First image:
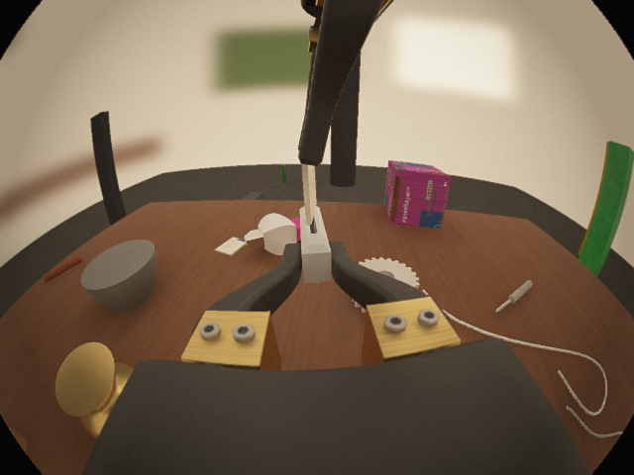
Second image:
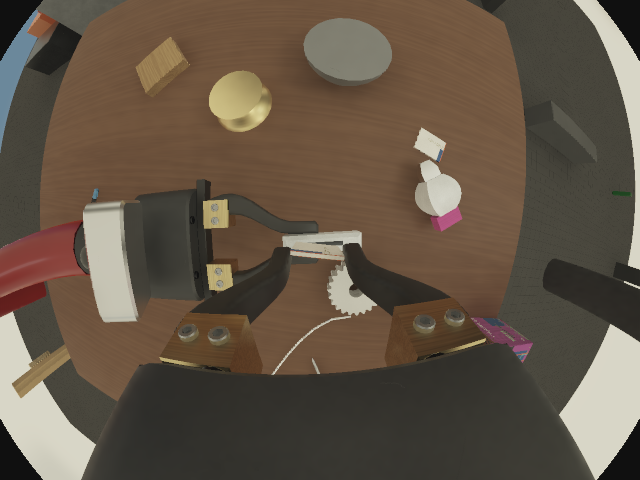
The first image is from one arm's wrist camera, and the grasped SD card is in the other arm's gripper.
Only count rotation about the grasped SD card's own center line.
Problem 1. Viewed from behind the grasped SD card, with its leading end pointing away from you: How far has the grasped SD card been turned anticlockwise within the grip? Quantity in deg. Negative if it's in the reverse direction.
-9
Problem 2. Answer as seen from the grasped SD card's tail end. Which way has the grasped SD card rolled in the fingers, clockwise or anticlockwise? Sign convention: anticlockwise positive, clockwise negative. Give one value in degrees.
-9
